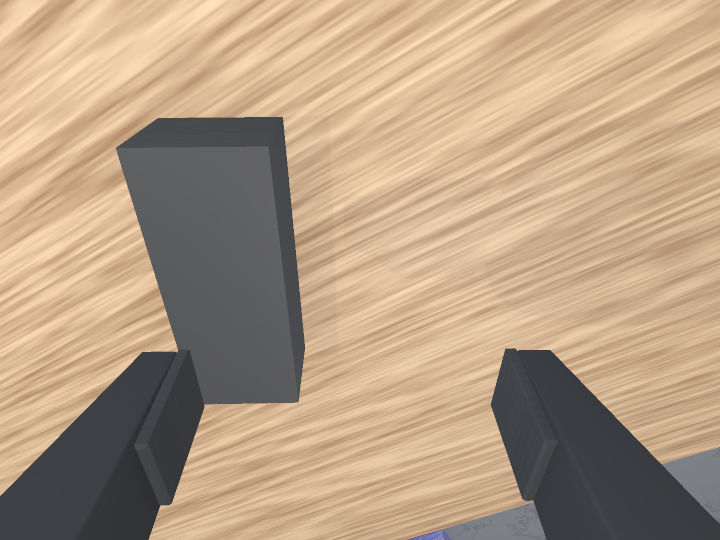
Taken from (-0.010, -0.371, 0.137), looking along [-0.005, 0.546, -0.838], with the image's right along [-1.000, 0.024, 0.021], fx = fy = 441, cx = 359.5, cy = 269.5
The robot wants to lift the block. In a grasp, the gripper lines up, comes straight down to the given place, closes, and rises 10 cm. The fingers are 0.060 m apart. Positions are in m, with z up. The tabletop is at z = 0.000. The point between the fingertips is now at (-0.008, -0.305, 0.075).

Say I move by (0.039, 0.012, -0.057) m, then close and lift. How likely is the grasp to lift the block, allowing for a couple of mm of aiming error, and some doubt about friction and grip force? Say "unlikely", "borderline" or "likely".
likely
